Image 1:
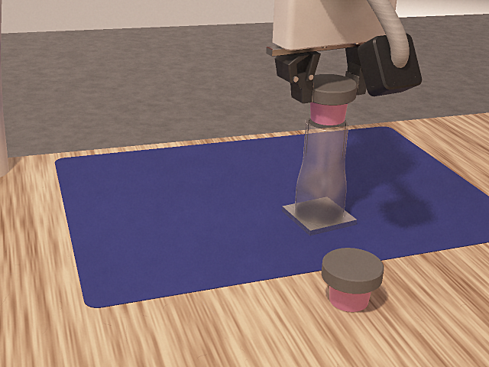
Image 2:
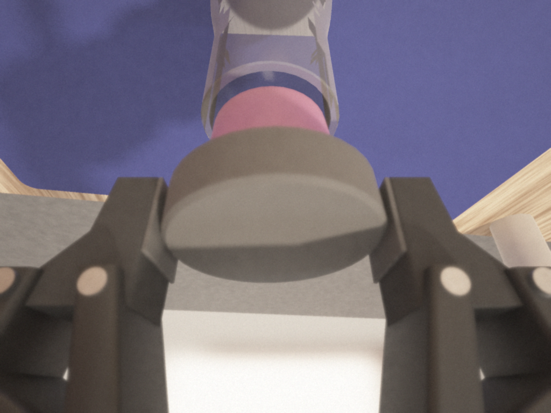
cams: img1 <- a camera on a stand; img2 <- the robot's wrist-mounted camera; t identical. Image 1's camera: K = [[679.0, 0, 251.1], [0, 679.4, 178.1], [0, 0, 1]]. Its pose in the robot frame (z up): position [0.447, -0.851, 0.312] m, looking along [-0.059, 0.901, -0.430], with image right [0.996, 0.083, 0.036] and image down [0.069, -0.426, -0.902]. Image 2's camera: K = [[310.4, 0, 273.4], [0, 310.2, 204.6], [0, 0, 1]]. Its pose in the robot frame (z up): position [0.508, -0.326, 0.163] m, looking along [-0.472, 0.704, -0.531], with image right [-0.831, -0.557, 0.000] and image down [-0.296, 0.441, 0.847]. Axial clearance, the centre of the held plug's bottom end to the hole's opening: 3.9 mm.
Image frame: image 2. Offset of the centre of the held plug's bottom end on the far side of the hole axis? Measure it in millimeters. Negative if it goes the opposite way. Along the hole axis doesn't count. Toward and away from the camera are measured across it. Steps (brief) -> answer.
Image 2: leading end at (270, 134), hole at (270, 124)
Image 1: leading end at (327, 118), hole at (327, 122)
Let g be the gap along the axis, d the offset away from image 2's camera, and s the offset to the right in image 2
s ≈ 0.0 mm
In image 2 it looks 2.6 mm out along the axis: 0.69 g + 0.73 d = 2.6
In image 1 it looks 3.6 mm out along the axis: 0.94 g + 0.28 d - 0.2 s = 3.6
Solving: g = 3.9 mm, d = -0.1 mm
Answer: -0.1

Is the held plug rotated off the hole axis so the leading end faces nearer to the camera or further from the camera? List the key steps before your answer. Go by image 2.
If it were straight, the held plug would be seen about 45° from end-on
It's seen about 44° from end-on
Its rear end leans 45 - 44 = 1° nearer to the camera, so its leading end points further from the camera
Answer: further

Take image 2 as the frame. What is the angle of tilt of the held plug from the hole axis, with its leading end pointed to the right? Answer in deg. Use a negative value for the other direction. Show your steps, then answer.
Leading end at (270, 134)
30 mm back along its center line: (274, 230)
If it were straight, that would be at (269, 232)
The difference has a component of 5.0 px to the right
At about 4.5 px/mm, that's 5.0 / 4.5 = 1.1 mm
Its rear end leans asin(1.1 / 30) = 2° that way, so its leading end points to the left
Answer: -2
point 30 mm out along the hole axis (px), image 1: (330, 90)
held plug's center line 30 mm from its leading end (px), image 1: (330, 86)
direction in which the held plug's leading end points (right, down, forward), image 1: [-0.02, 0.88, 0.47]
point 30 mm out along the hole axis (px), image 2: (269, 217)
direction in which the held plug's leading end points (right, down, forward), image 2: [-0.04, -0.83, 0.55]
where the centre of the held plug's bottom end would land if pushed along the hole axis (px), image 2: (270, 124)
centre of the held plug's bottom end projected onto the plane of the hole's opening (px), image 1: (327, 122)
